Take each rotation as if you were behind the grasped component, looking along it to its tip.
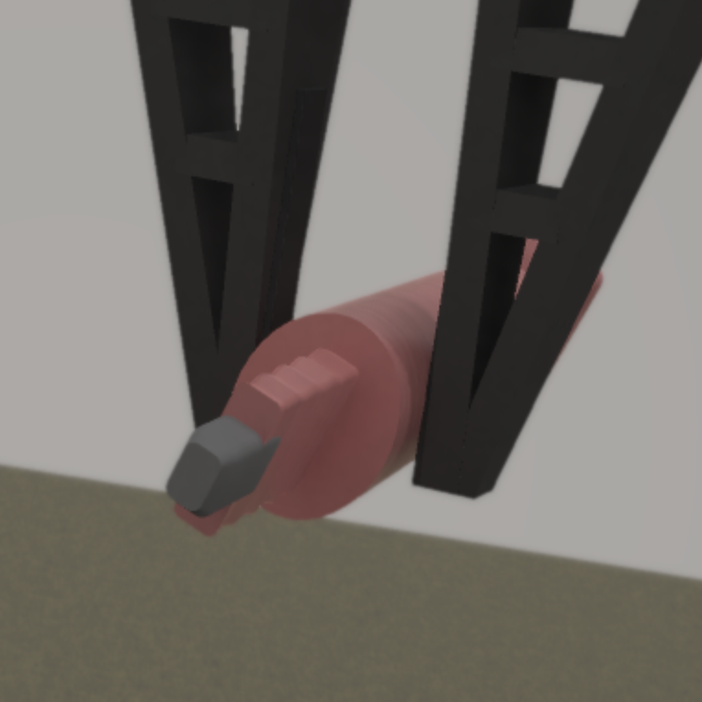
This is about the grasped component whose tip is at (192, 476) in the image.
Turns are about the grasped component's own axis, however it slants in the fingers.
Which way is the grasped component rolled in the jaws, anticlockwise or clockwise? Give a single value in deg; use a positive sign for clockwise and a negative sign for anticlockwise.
-21
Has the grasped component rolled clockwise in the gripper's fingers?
No
